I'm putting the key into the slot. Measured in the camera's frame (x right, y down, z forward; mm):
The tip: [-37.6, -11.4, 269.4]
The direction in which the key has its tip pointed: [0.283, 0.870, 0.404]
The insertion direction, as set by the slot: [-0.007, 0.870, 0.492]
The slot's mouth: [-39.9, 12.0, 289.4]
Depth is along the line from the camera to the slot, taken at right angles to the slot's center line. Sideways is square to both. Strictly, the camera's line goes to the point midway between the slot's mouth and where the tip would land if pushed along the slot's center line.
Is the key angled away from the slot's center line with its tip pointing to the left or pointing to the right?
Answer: right
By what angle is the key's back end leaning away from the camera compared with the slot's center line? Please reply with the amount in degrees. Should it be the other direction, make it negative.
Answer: 7
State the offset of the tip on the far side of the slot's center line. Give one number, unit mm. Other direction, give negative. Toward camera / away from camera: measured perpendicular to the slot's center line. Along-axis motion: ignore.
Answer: -6
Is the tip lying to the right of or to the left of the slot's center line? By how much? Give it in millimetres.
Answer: right, 1 mm
